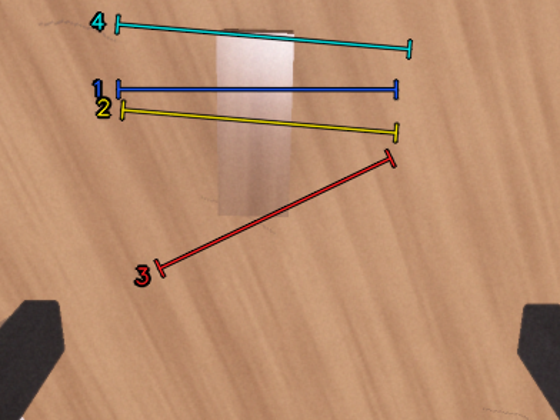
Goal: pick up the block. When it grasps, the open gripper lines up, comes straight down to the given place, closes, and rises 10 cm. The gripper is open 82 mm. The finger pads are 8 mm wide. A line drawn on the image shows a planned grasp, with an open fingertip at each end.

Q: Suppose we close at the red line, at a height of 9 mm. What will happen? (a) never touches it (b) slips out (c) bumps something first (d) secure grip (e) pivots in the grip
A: b
